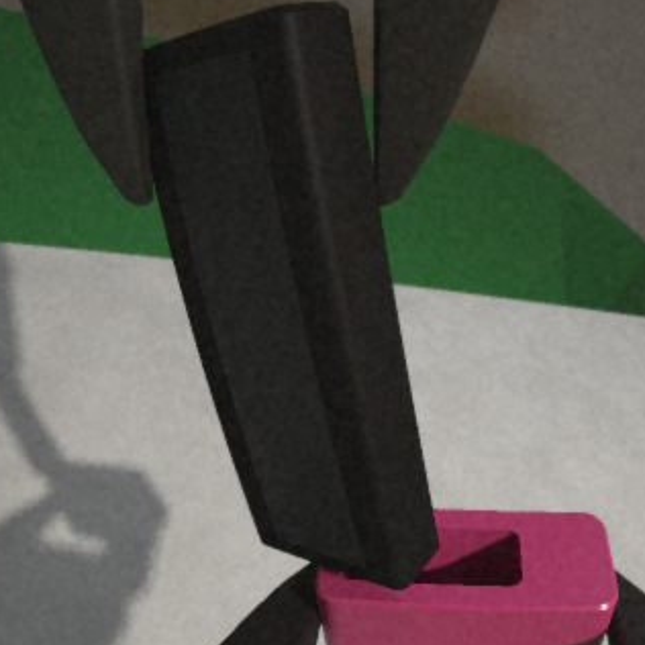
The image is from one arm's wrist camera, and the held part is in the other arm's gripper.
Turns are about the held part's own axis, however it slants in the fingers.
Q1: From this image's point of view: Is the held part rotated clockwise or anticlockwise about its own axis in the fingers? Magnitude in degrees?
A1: clockwise, 27.5 deg

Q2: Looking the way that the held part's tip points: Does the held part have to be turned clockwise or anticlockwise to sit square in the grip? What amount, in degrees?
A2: anticlockwise, 27.5 deg
